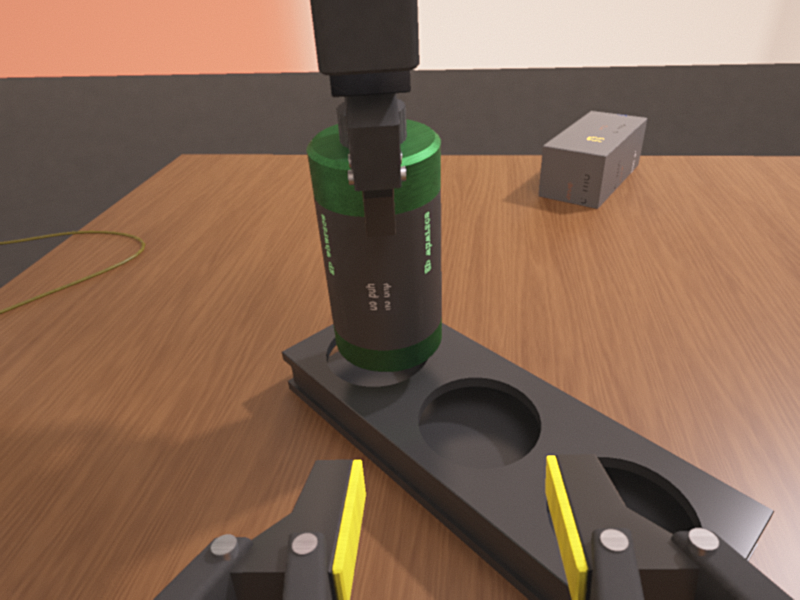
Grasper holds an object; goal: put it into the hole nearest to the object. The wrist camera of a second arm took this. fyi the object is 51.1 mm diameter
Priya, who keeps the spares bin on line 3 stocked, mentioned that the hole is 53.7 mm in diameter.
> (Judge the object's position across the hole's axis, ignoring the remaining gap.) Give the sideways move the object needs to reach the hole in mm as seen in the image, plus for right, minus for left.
-6.0 mm
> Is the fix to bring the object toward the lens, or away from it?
Away from the lens, 11.9 mm.
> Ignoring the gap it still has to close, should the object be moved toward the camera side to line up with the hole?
No
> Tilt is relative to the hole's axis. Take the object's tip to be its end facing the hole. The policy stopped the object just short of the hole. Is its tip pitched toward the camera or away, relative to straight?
Its tip is pitched away from the camera.
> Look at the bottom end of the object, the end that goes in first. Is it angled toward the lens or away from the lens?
away
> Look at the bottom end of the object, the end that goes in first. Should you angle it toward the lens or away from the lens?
toward
